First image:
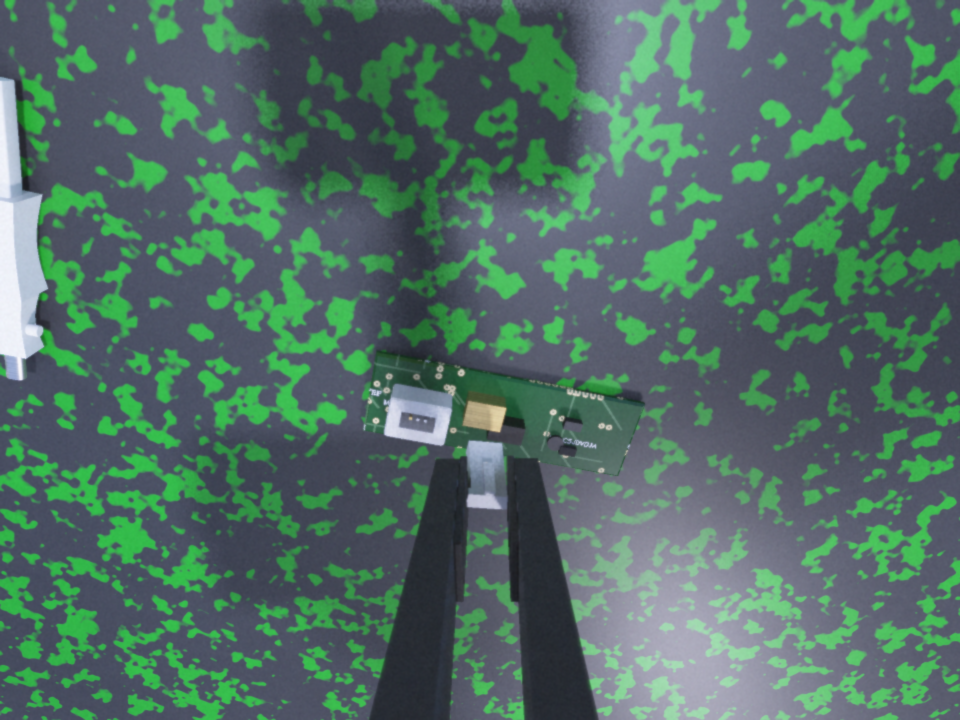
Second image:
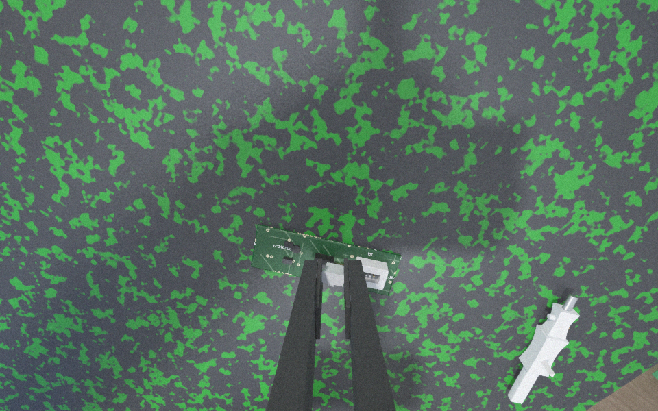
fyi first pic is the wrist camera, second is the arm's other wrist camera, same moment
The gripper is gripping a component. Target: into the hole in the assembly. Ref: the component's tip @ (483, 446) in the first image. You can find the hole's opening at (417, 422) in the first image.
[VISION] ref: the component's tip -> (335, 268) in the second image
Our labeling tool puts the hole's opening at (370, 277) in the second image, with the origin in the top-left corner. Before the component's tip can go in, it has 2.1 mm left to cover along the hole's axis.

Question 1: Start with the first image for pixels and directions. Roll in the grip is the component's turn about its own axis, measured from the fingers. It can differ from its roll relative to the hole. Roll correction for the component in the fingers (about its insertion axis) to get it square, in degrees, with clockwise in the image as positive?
-11.4°
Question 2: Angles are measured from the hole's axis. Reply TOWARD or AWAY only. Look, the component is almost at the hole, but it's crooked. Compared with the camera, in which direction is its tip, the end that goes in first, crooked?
TOWARD
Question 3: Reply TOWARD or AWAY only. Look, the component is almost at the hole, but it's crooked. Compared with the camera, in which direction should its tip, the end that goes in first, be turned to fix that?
AWAY
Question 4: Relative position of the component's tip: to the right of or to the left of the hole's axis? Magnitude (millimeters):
right, 18.2 mm
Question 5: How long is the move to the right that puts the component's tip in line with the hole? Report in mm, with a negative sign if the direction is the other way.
-18.2
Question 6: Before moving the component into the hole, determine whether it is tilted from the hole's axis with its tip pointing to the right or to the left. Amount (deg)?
left, 3.4 deg
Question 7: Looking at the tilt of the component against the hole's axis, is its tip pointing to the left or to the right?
left
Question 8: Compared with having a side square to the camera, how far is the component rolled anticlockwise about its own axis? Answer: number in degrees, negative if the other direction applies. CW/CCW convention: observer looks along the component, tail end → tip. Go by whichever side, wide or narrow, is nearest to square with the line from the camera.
-13.2
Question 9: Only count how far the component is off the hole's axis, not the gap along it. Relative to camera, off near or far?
Far
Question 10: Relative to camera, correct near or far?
Near
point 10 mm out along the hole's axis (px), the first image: (414, 442)
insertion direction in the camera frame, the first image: [-0.01, -0.43, 0.90]
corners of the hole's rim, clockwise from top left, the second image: (362, 271), (380, 275), (378, 283), (359, 280)
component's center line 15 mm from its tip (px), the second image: (333, 276)
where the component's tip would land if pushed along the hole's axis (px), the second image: (335, 266)
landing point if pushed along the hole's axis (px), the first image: (483, 442)
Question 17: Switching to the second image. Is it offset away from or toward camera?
Toward
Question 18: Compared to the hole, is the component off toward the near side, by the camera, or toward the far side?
Toward the near side, 7.5 mm.
